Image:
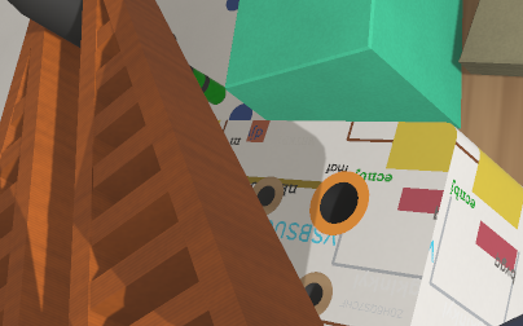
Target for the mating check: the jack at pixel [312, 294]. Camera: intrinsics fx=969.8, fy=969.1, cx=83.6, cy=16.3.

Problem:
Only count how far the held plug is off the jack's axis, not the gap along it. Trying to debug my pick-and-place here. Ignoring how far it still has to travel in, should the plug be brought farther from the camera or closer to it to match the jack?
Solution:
Closer
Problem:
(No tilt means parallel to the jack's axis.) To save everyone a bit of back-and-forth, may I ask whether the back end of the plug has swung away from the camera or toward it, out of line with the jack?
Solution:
Away
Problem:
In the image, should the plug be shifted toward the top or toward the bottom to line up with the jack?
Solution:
Toward the bottom
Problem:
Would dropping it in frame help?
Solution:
Yes
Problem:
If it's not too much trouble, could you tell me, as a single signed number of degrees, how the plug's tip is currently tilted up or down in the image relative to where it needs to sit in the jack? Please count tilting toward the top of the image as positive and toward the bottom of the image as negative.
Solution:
+4°
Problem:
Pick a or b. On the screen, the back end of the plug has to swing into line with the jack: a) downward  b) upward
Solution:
b
